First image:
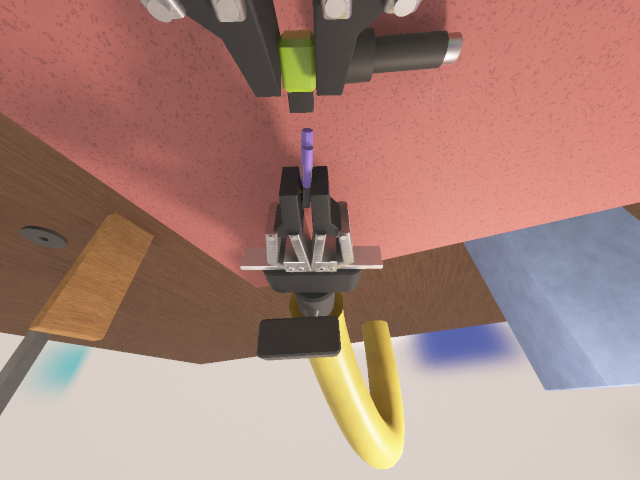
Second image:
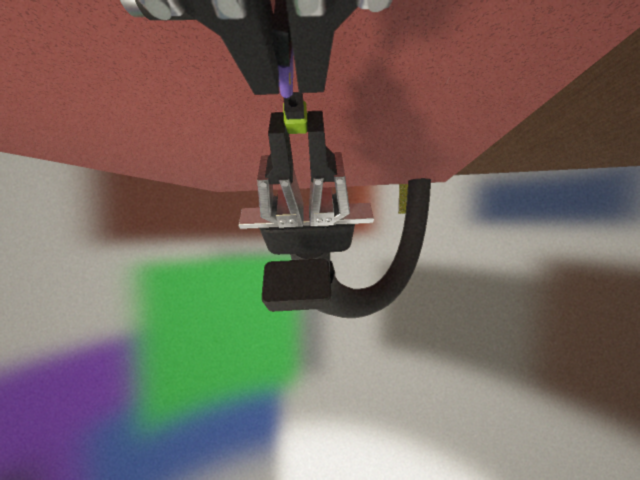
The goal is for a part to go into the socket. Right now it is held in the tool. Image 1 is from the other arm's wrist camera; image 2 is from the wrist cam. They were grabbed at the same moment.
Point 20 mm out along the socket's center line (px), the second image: (288, 74)
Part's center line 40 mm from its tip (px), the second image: (282, 23)
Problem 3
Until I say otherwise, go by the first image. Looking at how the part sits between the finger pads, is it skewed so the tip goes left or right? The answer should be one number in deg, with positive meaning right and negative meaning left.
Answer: 5
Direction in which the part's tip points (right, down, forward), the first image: [0.08, -0.66, -0.75]
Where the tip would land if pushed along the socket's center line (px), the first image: (306, 107)
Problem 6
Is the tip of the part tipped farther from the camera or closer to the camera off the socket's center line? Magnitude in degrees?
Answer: Farther, 7°
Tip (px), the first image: (307, 130)
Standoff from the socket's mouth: 10.2 mm
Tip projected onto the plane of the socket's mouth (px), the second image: (290, 103)
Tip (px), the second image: (287, 90)
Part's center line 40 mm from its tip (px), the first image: (305, 197)
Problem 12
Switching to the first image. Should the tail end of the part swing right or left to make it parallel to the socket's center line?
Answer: Right
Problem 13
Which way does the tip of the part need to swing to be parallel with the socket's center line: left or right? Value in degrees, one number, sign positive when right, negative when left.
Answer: -6
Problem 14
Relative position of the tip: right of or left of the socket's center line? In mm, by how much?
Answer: Right, 1.7 mm
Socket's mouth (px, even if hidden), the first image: (302, 106)
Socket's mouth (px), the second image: (293, 101)
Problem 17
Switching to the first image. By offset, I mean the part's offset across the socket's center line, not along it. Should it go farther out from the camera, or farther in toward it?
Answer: Farther out from the camera, 0.8 mm.
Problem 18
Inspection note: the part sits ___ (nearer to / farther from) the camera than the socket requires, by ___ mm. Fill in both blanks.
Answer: Nearer to, 0.8 mm
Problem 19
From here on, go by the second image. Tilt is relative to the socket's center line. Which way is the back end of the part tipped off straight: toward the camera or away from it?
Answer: The back end is tipped toward the camera.
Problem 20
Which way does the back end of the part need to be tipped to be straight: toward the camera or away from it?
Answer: The back end needs to be tipped away from the camera.
